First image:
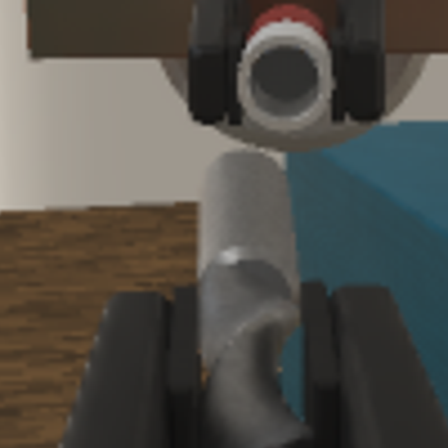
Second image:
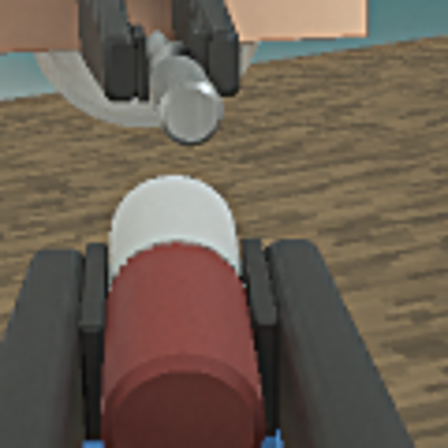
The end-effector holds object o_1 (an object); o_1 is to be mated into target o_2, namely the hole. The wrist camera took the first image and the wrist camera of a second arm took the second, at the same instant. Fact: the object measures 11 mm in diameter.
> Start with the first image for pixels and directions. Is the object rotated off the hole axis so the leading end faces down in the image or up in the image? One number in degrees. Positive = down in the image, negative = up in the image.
-7
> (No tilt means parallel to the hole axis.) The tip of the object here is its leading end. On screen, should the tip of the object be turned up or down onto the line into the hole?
down
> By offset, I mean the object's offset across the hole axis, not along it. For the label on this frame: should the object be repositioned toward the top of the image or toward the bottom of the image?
Top
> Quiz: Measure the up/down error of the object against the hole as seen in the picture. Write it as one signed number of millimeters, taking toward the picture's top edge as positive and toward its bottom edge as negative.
-4 mm
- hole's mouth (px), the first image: (284, 83)
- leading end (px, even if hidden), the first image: (244, 188)
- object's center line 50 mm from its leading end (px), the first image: (252, 354)
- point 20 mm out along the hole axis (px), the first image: (283, 102)
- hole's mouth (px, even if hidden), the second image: (172, 234)
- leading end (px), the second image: (191, 115)
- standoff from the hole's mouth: 63 mm
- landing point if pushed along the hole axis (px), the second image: (207, 263)
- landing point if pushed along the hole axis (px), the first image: (259, 109)
